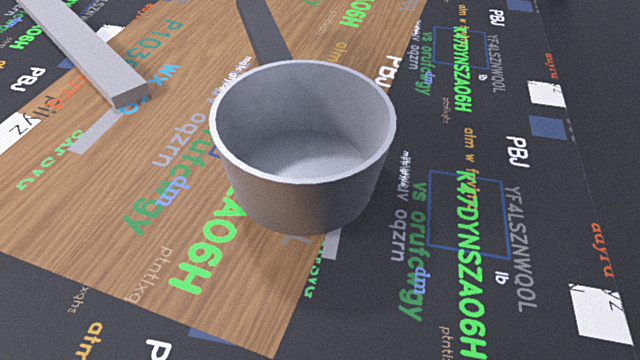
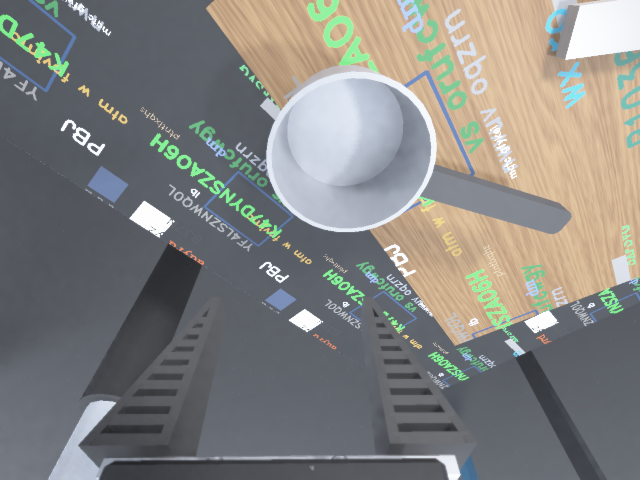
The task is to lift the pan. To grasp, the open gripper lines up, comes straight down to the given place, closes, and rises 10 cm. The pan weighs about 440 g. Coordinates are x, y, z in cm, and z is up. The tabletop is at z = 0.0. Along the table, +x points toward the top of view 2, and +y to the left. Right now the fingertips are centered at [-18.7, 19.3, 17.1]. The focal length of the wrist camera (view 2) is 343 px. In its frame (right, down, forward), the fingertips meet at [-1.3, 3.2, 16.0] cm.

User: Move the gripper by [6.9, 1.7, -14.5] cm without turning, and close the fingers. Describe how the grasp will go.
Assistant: A finger hits the pan on the way in.

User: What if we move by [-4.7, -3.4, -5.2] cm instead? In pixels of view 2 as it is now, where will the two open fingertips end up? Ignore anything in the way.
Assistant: [303, 297] and [399, 297]

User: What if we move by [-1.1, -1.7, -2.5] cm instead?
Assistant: [268, 286] and [386, 286]

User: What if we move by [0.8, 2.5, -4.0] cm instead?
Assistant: [191, 243] and [309, 244]

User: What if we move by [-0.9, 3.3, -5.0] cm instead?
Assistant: [189, 255] and [297, 255]
